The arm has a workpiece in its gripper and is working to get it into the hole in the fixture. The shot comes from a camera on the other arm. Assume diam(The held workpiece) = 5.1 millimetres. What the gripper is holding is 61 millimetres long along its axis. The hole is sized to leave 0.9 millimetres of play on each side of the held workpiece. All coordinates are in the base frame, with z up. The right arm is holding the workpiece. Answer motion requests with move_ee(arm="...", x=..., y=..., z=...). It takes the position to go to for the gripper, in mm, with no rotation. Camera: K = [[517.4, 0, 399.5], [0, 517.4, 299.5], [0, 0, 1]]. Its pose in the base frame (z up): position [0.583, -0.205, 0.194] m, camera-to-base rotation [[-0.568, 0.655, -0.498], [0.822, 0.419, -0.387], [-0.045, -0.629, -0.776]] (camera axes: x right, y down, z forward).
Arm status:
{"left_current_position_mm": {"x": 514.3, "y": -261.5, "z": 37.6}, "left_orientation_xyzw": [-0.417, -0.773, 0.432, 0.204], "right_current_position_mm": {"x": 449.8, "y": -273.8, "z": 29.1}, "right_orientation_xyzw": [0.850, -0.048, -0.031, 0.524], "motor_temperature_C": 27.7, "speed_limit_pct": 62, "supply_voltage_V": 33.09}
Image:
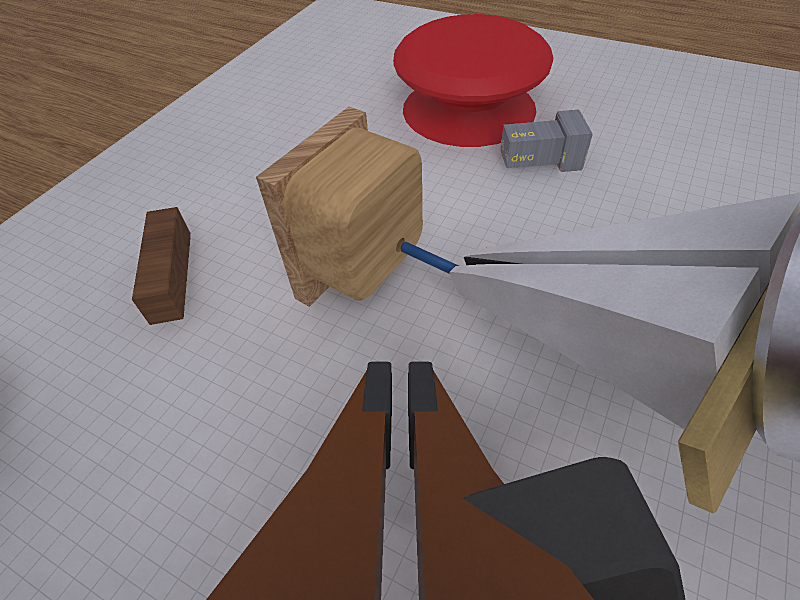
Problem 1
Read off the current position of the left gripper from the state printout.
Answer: {"x": 514.3, "y": -261.5, "z": 37.6}
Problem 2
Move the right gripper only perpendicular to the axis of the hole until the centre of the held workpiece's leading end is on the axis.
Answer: move_ee(arm="right", x=449.8, y=-273.8, z=29.1)
